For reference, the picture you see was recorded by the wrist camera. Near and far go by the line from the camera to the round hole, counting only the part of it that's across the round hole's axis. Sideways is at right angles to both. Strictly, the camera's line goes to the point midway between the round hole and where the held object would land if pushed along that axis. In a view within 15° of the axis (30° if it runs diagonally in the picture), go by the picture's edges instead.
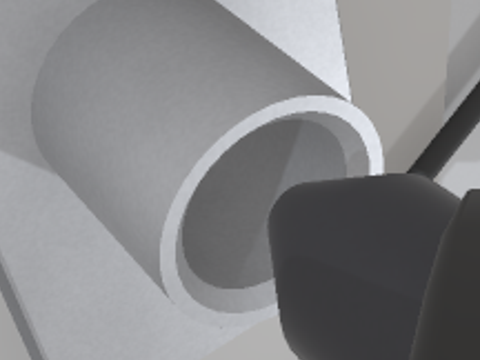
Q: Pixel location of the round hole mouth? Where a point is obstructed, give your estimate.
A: (277, 215)
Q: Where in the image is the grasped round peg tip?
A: (299, 216)
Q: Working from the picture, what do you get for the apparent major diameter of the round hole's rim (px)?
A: 199 px
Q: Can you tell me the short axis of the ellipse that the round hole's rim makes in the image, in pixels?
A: 129 px
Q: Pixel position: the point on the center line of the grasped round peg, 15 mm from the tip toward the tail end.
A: (384, 283)
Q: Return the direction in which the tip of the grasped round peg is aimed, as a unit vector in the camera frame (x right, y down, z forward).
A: [-0.55, -0.38, 0.74]
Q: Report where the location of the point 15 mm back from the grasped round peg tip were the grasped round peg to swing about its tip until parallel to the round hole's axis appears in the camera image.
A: (386, 295)
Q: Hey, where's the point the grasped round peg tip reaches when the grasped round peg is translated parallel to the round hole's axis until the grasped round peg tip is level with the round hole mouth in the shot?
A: (259, 180)
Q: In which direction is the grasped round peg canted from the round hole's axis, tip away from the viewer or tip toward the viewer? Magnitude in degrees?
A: Away, 6°
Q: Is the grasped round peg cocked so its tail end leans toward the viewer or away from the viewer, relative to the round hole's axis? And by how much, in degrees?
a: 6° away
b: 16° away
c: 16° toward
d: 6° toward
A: d
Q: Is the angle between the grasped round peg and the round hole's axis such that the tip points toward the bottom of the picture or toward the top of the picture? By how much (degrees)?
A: Down, 3°
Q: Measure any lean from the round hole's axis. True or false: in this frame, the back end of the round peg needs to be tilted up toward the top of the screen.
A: False
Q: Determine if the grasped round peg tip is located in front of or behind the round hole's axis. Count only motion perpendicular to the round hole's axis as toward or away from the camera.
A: In front
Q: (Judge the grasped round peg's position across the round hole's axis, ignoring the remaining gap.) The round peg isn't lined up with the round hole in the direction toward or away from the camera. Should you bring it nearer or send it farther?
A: Farther
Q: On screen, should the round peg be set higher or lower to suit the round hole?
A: lower
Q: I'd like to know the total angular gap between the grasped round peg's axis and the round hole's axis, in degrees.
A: 6°
